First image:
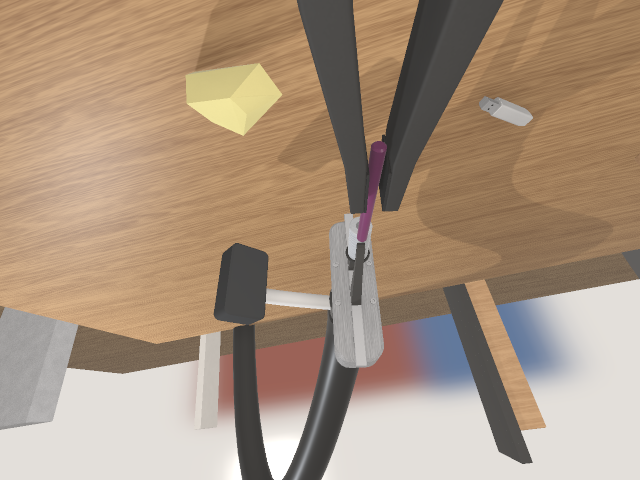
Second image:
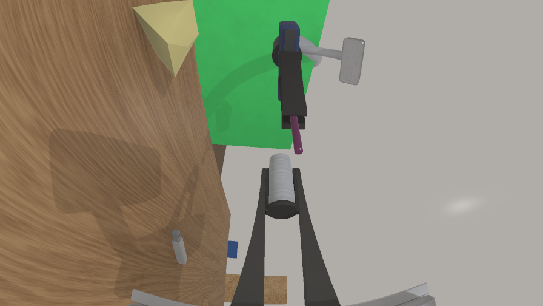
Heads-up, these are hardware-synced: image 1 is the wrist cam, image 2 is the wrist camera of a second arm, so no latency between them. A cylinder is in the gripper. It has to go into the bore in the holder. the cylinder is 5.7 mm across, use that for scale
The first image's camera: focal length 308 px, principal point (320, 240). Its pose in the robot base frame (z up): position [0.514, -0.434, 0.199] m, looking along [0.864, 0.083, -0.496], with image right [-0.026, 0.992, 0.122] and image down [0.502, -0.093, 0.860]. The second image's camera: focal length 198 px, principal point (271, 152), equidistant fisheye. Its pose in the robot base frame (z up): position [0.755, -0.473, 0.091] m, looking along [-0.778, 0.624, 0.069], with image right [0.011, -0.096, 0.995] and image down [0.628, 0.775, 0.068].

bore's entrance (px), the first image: (360, 225)
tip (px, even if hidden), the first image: (361, 238)
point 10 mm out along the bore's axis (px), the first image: (362, 216)
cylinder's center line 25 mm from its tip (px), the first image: (366, 212)
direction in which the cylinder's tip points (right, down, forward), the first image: [0.03, 0.49, 0.87]
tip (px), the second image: (298, 152)
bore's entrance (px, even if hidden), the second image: (280, 160)
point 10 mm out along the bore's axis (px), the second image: (279, 149)
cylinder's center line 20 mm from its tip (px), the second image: (296, 133)
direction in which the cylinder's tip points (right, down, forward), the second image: [-0.01, 0.67, -0.74]
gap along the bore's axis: 6.4 mm
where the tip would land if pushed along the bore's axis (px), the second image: (299, 159)
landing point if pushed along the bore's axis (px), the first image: (361, 243)
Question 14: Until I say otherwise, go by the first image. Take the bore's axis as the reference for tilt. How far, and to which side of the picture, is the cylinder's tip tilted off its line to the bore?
2° to the left
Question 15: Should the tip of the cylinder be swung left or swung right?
It should be swung right.
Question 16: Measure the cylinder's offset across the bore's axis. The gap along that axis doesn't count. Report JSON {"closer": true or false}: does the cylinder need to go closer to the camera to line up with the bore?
{"closer": false}
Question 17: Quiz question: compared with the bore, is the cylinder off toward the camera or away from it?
Toward it
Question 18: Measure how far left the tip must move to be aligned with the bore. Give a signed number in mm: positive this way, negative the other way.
+1.4
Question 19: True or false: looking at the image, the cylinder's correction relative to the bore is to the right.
False
